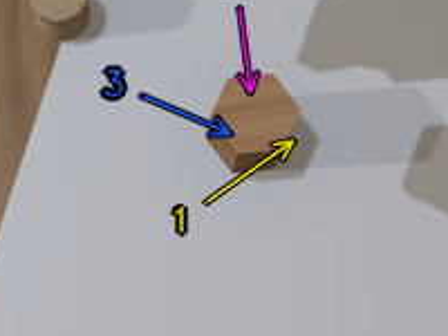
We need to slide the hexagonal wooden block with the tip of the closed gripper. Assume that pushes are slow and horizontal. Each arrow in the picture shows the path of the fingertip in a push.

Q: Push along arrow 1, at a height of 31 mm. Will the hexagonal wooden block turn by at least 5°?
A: Yes
